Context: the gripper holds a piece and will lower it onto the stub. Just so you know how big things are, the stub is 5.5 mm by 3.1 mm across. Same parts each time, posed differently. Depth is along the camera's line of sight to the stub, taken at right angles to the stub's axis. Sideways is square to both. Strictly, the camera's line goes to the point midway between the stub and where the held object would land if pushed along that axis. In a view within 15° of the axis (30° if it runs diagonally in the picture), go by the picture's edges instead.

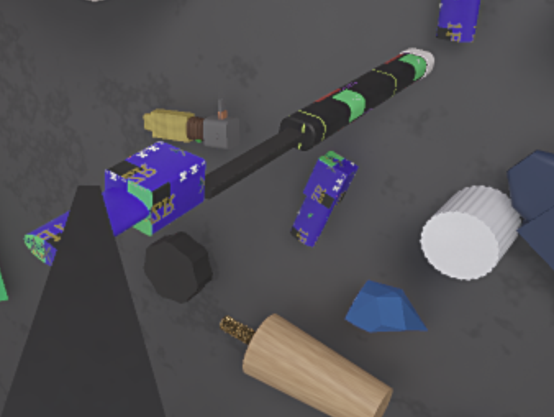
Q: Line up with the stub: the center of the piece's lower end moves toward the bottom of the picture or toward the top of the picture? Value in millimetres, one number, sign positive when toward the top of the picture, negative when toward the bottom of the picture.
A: -6.4

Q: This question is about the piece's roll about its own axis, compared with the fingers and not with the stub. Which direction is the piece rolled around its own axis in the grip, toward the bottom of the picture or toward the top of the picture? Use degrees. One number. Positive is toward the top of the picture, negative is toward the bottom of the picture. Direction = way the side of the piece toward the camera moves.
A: +3
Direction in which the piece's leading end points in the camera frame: [0.71, -0.39, 0.59]

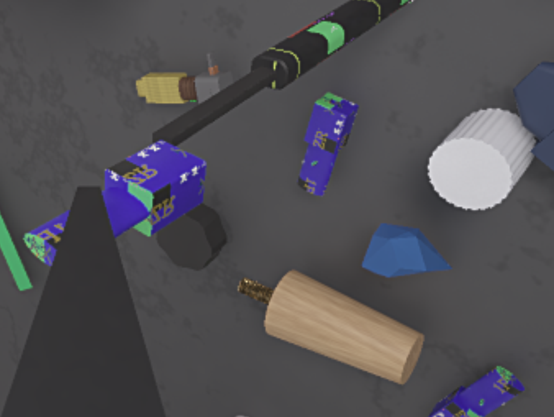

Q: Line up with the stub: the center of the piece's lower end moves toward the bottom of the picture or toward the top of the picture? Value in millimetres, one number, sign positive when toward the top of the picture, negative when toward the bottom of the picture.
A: +8.2

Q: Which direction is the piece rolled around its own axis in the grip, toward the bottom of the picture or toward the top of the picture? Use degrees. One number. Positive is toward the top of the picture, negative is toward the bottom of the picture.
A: 0
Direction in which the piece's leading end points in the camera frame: [0.71, -0.39, 0.59]

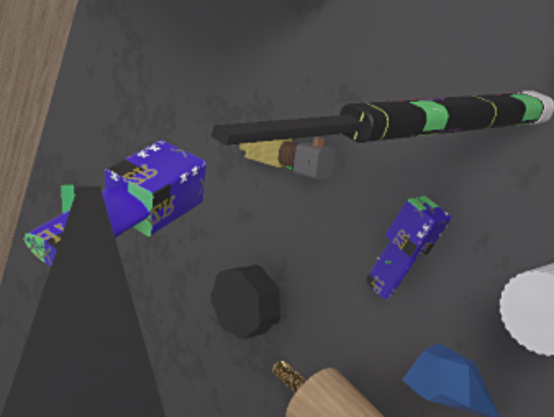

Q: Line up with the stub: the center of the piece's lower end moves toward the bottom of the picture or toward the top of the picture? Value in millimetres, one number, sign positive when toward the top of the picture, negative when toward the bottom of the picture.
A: +7.3

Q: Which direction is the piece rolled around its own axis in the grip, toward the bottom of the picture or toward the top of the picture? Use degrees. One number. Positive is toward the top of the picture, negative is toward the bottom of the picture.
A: 0
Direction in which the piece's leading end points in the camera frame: [0.71, -0.39, 0.59]

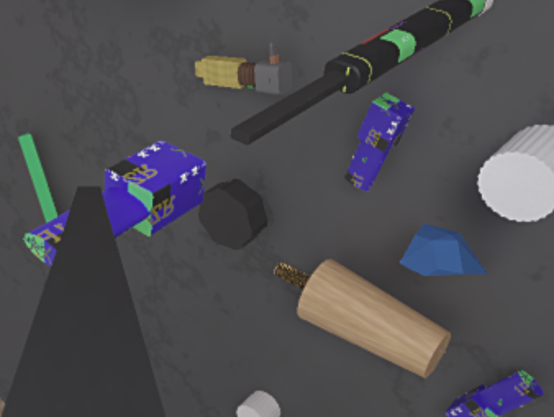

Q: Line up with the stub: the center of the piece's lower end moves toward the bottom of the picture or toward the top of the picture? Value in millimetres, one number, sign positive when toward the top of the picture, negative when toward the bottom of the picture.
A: 0.0

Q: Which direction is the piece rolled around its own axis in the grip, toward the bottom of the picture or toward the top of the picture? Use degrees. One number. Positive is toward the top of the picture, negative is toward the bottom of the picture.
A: 0
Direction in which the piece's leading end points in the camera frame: [0.71, -0.39, 0.59]

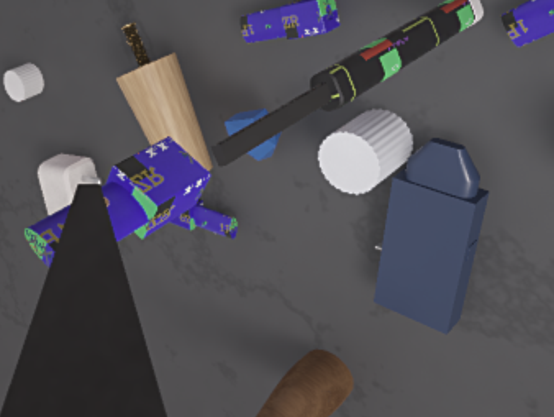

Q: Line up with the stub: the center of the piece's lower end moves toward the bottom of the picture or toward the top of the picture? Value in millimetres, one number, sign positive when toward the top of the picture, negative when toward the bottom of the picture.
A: -1.4

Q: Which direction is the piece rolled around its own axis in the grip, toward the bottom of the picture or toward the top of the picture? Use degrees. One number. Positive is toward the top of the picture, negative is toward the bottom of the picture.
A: -20
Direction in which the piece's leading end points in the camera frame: [0.72, -0.39, 0.58]

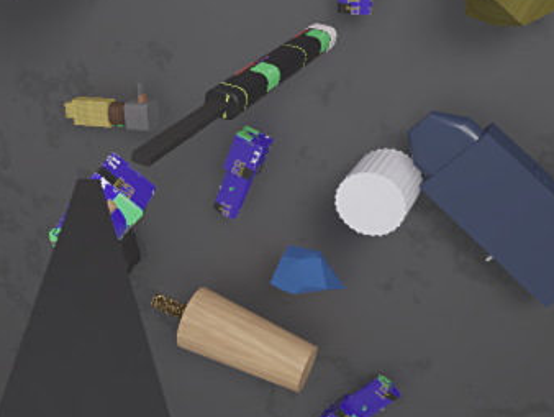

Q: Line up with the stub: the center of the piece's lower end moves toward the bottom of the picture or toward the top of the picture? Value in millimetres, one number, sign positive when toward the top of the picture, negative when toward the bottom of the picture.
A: +2.8

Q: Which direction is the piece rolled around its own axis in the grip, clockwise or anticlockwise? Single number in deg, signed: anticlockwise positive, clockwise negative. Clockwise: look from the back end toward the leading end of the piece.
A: -34
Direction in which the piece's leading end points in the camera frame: [0.24, -0.30, 0.92]

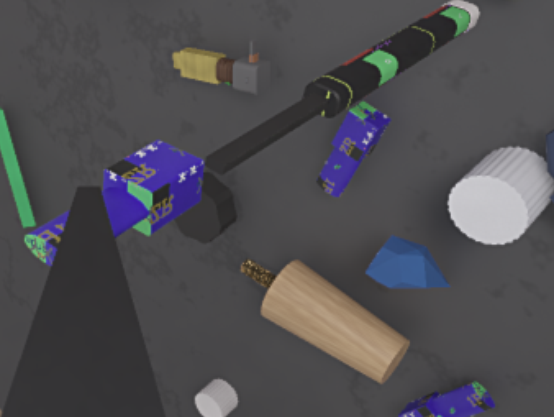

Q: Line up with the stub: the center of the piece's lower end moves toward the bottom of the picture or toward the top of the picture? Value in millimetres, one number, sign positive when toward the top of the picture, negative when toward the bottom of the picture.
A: -3.4

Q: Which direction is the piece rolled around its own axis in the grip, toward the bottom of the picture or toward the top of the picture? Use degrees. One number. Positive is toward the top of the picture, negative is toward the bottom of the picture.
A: 0
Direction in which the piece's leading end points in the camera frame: [0.69, -0.39, 0.61]

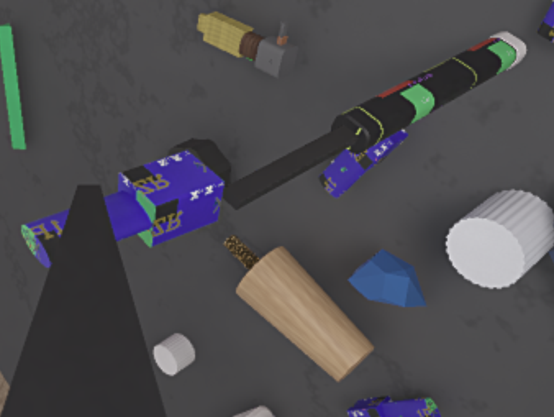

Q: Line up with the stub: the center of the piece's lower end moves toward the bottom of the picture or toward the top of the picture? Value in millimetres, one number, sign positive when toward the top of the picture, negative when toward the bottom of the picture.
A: -5.7

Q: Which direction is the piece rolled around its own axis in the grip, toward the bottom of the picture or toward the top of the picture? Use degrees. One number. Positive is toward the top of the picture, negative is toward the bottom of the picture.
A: -4
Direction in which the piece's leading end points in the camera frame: [0.86, -0.29, 0.43]
